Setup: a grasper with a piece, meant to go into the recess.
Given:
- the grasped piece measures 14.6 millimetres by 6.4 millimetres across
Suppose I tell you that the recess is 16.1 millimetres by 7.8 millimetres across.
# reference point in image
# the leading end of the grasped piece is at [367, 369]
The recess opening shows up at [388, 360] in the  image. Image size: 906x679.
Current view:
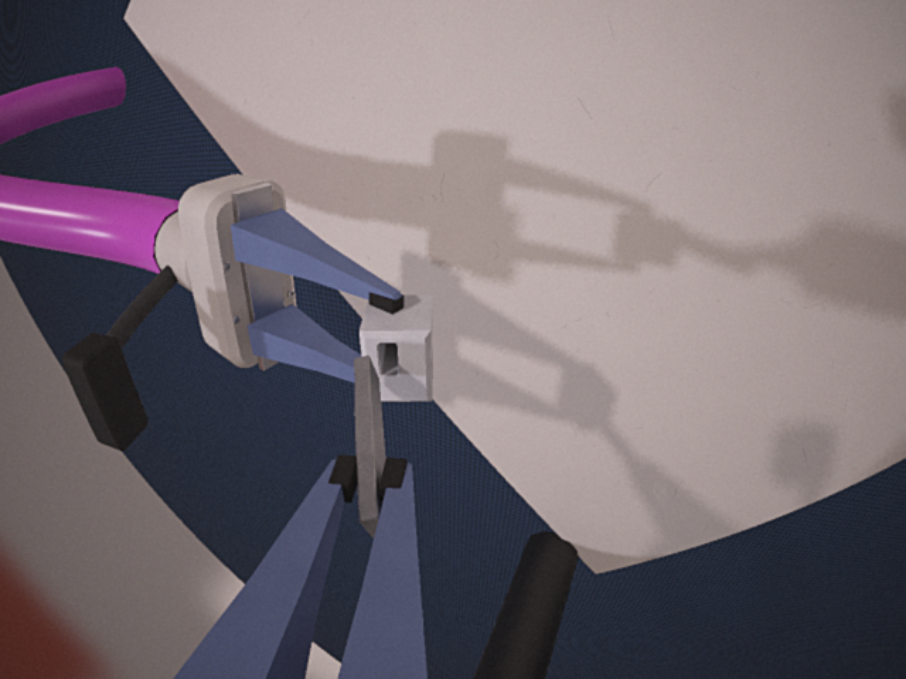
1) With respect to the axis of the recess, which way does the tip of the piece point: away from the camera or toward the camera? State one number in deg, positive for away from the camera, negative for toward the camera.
-8
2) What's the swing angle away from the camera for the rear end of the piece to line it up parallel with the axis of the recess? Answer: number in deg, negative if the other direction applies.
-8
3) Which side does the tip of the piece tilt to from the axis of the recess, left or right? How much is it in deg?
10° left
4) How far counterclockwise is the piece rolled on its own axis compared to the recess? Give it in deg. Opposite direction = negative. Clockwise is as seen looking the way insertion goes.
12
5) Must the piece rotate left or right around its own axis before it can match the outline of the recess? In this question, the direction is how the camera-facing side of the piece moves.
right
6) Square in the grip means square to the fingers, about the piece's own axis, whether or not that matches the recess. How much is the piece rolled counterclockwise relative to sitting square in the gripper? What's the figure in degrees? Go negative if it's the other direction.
11
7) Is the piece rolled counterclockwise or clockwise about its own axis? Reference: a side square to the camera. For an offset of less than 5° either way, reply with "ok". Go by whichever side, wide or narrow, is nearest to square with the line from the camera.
counterclockwise
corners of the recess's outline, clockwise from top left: [377, 343], [397, 343], [399, 376], [380, 376]
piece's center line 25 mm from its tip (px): [369, 416]
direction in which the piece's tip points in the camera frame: [-0.17, -0.63, 0.75]
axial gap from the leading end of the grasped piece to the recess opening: 8 mm
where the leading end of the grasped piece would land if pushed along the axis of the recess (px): [369, 358]
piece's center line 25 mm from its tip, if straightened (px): [358, 408]
